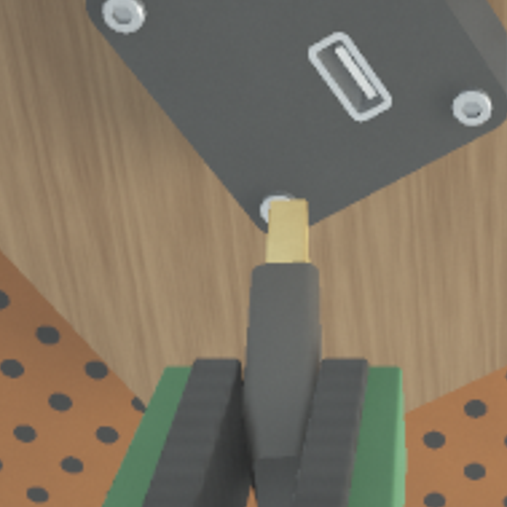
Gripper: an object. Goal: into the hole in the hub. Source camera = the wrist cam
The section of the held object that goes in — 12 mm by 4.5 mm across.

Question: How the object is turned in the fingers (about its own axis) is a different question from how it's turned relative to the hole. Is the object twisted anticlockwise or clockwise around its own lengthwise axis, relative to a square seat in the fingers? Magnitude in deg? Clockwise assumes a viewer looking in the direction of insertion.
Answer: 4 degrees clockwise

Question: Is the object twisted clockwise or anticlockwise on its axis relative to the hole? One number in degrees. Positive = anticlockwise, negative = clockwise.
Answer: -34

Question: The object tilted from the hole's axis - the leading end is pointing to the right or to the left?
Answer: left

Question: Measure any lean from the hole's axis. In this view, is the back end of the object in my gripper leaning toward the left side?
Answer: No

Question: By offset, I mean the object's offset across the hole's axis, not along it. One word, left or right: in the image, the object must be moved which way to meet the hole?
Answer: right

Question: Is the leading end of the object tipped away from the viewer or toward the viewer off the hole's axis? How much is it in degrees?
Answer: 9 degrees toward

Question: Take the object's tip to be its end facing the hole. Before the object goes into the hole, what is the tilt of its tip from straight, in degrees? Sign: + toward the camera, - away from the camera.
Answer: +9°

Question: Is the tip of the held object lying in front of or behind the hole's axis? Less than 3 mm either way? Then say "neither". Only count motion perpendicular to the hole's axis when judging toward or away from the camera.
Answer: behind

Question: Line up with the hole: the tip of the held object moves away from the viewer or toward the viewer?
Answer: toward

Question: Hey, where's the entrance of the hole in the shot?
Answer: (350, 77)

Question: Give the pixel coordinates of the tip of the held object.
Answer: (289, 234)

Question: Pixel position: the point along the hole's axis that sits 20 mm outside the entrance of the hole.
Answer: (333, 139)

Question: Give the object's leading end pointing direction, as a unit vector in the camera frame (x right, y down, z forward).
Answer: [-0.12, -0.61, 0.79]

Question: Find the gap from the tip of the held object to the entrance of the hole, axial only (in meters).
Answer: 0.0394

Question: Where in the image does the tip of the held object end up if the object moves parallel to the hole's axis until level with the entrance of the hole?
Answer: (330, 95)
